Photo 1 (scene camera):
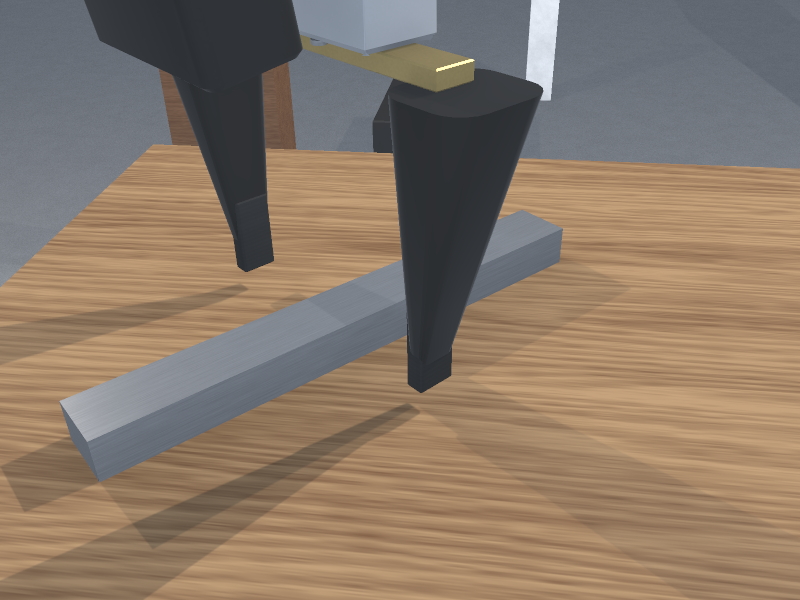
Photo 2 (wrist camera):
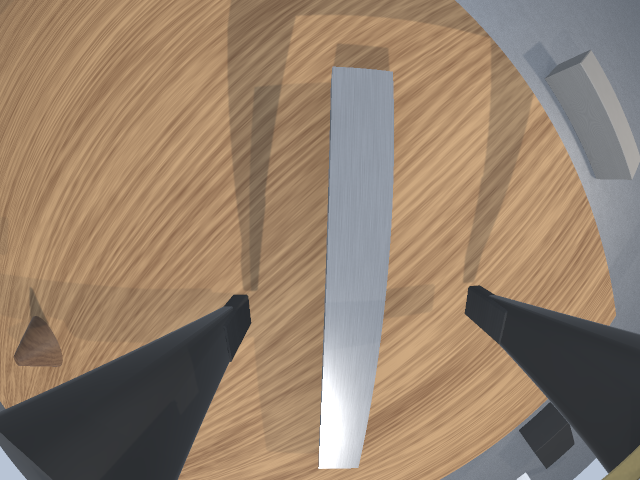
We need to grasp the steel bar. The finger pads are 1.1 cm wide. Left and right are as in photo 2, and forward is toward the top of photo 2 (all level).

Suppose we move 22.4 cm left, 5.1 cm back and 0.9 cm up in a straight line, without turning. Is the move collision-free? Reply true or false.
false
